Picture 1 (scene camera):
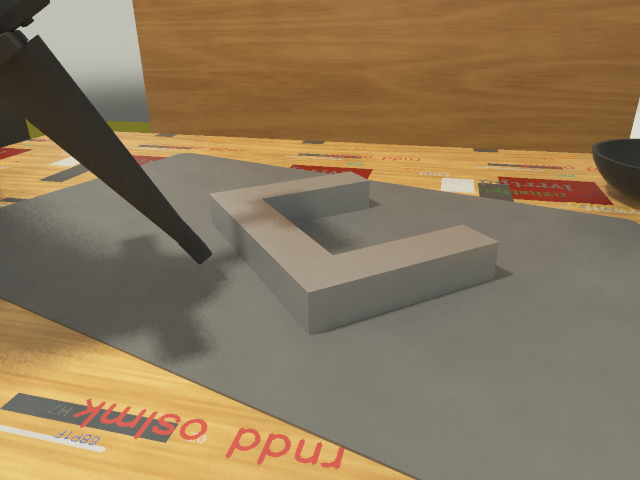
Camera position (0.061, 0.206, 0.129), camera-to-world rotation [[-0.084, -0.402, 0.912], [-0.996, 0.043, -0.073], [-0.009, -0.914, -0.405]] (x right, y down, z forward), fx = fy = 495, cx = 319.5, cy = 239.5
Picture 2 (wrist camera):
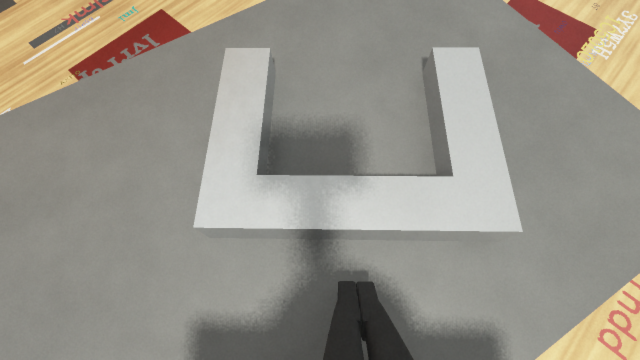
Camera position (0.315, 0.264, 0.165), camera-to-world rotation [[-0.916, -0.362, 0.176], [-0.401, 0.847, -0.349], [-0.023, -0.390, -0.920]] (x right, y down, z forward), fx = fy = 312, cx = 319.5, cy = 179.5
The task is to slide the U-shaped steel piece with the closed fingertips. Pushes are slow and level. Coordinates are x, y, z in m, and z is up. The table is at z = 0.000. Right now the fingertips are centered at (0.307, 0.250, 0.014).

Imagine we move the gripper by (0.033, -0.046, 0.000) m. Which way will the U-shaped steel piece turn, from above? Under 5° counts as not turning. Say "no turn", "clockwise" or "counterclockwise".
clockwise

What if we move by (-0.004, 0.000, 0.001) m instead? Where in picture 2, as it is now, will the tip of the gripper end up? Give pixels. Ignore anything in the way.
(365, 294)

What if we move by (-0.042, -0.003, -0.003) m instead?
(446, 323)
